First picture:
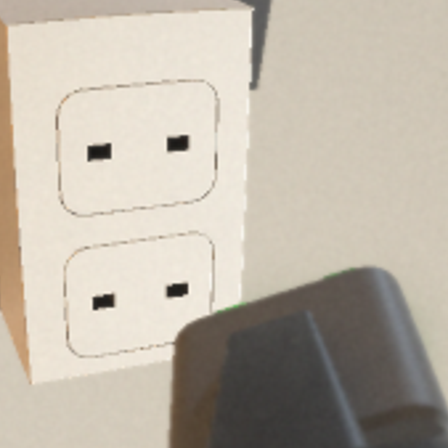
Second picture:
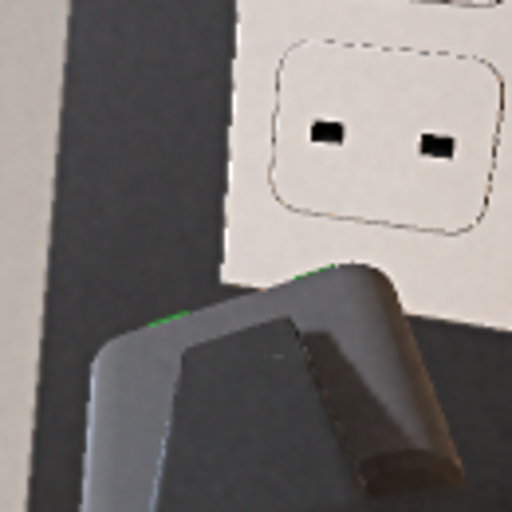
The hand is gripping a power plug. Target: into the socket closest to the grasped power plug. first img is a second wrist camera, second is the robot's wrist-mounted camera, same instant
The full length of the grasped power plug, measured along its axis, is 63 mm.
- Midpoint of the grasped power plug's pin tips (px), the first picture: (286, 297)
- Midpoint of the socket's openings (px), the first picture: (139, 147)
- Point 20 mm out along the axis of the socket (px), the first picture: (163, 172)
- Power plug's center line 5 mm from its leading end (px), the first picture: (288, 308)
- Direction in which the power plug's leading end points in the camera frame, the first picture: [0.02, -0.53, 0.85]
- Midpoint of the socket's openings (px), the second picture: (381, 139)
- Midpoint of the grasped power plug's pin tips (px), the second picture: (243, 304)
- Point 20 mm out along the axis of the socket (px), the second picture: (359, 169)
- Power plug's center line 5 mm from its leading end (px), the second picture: (245, 320)
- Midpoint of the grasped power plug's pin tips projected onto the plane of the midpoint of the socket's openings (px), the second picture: (372, 132)
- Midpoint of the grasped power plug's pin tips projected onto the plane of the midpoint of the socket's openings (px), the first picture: (146, 150)
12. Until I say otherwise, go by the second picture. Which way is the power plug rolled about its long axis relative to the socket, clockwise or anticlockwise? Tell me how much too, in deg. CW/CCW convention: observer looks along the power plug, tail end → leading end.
Anticlockwise, 21.1°
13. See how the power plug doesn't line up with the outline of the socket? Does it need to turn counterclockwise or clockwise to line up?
clockwise
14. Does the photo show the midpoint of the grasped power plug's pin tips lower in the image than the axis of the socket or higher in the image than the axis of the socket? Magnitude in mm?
Higher, 1 mm
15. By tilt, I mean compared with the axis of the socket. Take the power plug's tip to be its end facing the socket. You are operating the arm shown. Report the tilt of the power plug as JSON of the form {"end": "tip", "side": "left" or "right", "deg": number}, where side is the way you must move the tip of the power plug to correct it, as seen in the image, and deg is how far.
{"end": "tip", "side": "right", "deg": 20.5}
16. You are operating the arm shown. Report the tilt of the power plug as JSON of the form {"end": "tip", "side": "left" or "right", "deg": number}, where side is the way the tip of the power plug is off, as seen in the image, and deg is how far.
{"end": "tip", "side": "left", "deg": 20.5}
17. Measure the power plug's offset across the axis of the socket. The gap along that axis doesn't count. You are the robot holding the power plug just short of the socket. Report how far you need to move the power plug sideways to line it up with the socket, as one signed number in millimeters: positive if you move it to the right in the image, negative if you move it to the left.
+2 mm
